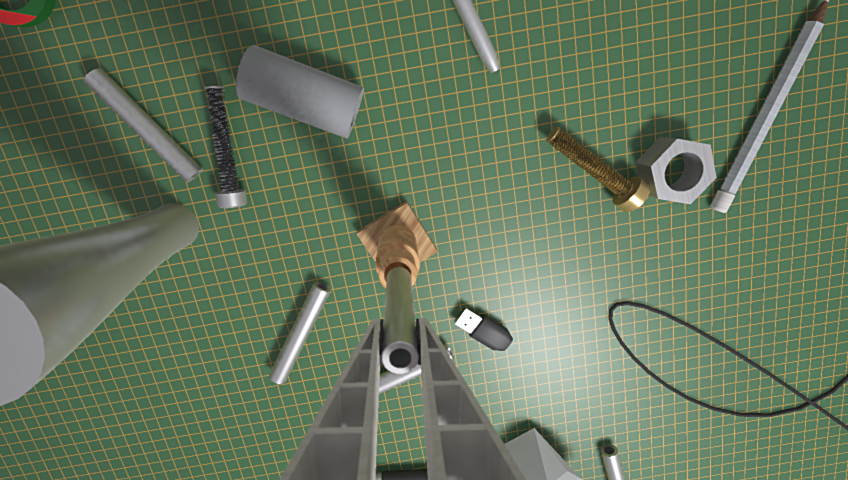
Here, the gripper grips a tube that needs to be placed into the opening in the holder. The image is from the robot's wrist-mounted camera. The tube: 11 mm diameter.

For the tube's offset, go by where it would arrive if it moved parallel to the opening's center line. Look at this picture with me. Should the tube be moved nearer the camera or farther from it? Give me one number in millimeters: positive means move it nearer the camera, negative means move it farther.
-1 mm
